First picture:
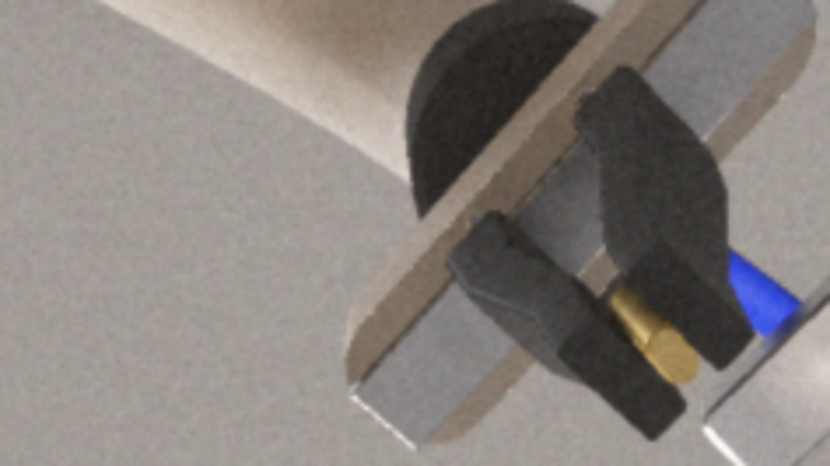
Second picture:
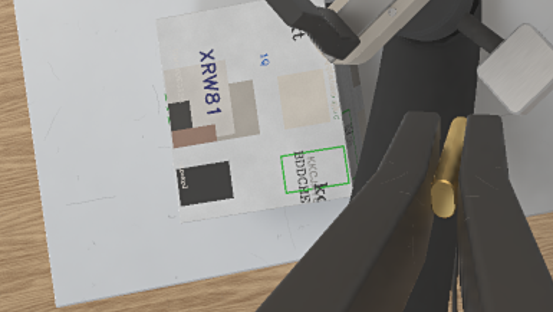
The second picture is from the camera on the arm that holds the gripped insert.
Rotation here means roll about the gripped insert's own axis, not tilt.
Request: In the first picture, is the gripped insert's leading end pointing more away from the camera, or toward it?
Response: Toward
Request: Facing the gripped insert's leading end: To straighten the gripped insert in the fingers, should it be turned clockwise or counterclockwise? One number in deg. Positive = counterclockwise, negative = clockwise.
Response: 5
